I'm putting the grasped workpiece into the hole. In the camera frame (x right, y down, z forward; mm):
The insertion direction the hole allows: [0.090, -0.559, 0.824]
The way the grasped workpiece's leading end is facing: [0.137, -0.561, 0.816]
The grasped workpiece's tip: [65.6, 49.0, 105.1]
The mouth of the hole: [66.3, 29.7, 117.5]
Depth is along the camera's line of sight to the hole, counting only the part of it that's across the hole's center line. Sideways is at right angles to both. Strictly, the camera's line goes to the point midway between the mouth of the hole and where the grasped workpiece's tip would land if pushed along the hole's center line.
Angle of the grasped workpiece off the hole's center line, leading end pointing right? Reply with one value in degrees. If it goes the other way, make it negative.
2.5
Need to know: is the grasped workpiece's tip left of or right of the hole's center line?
Left
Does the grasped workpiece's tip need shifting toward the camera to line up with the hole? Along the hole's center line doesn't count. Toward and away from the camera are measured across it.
Yes
